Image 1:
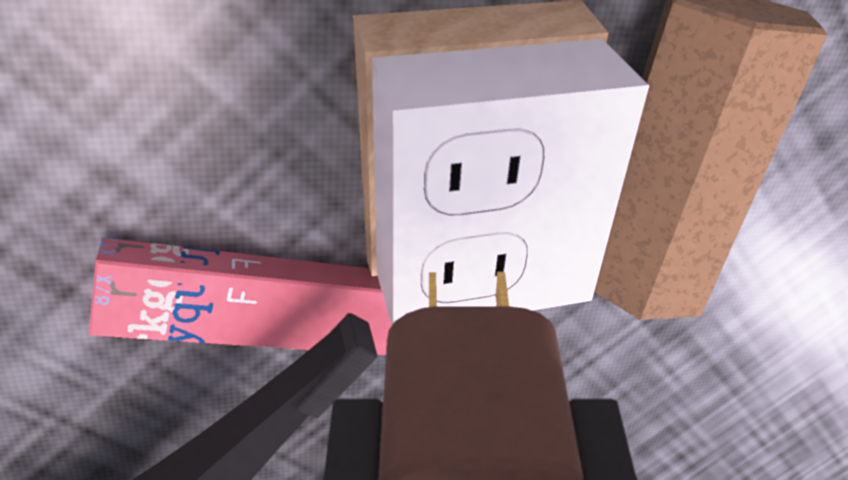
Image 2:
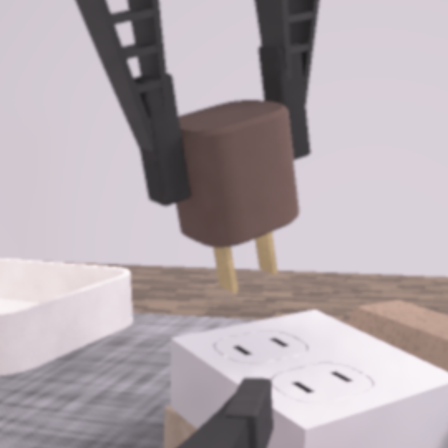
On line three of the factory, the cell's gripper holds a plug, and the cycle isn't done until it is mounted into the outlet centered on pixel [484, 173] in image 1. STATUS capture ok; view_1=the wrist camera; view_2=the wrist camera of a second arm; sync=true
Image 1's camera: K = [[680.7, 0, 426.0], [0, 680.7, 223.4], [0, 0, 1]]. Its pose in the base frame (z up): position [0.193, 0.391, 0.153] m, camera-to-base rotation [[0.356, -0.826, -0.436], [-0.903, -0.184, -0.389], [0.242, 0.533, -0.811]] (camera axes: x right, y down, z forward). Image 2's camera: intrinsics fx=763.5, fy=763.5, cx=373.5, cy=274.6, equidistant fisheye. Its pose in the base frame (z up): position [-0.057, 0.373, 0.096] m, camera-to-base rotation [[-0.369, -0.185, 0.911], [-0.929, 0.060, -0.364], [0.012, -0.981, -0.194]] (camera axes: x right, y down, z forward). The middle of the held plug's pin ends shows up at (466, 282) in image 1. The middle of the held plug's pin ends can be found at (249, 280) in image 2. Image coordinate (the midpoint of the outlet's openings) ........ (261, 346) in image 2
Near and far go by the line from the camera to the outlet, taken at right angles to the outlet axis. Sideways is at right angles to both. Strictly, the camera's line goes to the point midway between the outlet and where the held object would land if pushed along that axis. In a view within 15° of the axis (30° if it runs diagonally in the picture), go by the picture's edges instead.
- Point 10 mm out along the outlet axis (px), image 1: (500, 202)
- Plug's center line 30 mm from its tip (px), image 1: (474, 422)
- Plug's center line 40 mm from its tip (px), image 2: (226, 129)
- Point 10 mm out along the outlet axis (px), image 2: (262, 312)
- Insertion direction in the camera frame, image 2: [-0.09, 0.96, 0.28]
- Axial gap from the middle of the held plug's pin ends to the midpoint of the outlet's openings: 22.8 mm
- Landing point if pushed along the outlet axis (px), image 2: (245, 362)
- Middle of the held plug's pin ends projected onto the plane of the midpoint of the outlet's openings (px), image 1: (435, 208)

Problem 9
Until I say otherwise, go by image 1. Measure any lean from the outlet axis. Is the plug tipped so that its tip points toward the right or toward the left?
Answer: Its tip points toward the right.

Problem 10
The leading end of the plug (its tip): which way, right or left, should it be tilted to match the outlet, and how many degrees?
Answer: Left, 13°

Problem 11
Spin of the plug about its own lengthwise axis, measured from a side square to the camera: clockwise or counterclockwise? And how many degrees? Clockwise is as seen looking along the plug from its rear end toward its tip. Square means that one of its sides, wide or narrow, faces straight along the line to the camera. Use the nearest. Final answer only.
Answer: Clockwise, 5°

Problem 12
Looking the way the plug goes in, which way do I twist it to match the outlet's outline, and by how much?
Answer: Clockwise, 2°

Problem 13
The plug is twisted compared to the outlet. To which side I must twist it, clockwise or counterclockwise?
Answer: Clockwise

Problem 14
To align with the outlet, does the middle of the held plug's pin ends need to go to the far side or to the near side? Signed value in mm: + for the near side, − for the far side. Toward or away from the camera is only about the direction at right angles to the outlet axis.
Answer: 2.9

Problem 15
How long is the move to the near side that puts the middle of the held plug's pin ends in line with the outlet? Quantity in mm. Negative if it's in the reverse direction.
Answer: 2.9
